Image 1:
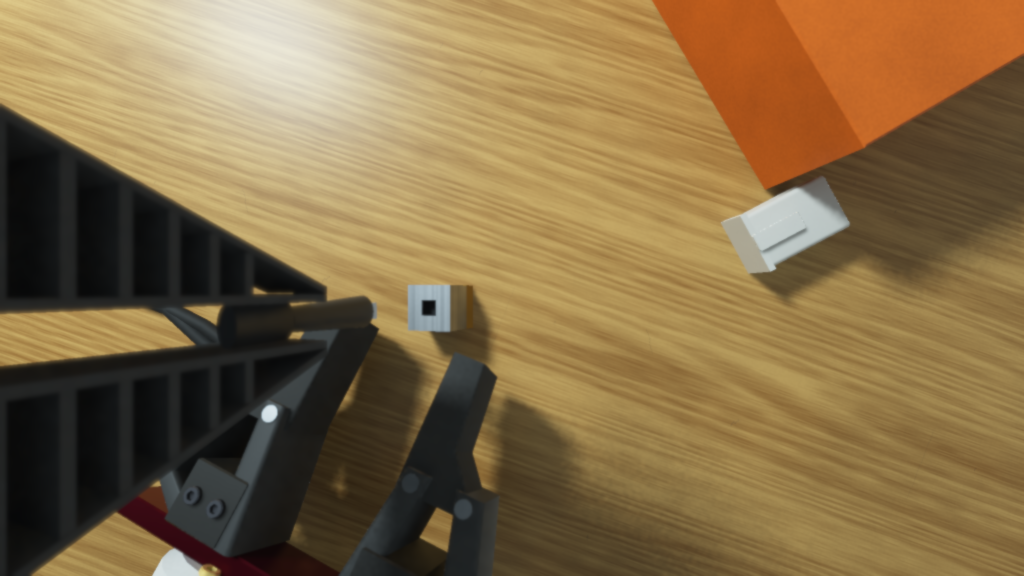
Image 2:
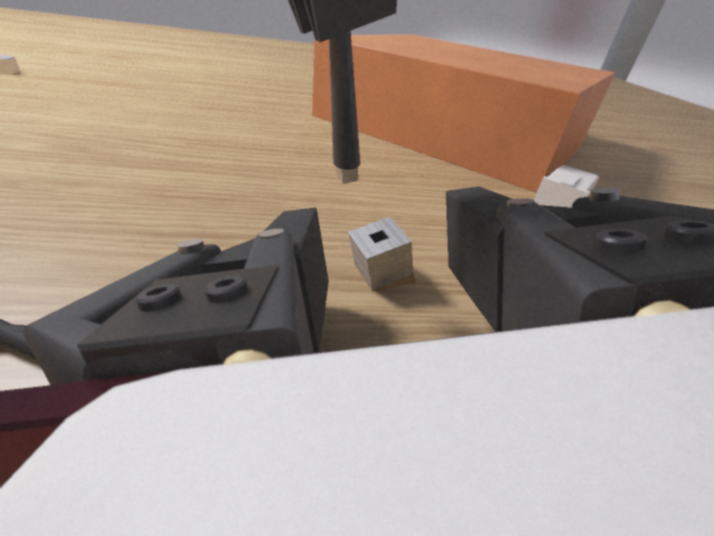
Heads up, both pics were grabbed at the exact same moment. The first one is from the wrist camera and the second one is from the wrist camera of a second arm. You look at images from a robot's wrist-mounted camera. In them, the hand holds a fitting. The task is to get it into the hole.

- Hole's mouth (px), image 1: (428, 307)
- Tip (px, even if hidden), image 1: (370, 310)
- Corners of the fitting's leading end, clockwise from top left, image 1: (364, 303), (376, 303), (376, 317), (364, 317)
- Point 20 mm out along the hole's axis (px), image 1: (396, 310)
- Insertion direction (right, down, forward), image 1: [0.29, 0.01, 0.96]
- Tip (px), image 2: (347, 179)
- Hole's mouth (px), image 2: (378, 236)
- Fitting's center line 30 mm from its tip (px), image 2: (340, 53)
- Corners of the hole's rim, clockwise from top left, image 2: (368, 235), (382, 229), (389, 237), (375, 243)
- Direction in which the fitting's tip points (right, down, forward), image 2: [0.03, 0.75, 0.66]
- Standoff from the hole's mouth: 22.5 mm
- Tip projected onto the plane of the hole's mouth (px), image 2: (358, 244)
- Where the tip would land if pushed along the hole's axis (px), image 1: (409, 307)
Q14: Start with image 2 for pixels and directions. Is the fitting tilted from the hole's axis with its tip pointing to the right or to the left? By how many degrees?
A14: Left, 6°
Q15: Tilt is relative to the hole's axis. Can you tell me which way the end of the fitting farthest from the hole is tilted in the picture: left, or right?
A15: Right
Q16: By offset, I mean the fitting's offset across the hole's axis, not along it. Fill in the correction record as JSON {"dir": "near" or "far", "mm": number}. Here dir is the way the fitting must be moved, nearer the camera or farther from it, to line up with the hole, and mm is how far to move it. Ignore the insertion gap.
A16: {"dir": "far", "mm": 2.2}
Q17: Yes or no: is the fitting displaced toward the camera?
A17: Yes
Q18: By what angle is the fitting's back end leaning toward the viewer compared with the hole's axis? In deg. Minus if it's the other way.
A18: -1
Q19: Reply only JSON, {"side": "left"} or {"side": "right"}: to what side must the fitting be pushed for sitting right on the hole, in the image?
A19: {"side": "right"}
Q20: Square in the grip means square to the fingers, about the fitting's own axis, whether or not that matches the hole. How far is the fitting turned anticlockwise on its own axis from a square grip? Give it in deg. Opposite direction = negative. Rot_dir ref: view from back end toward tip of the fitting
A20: 0
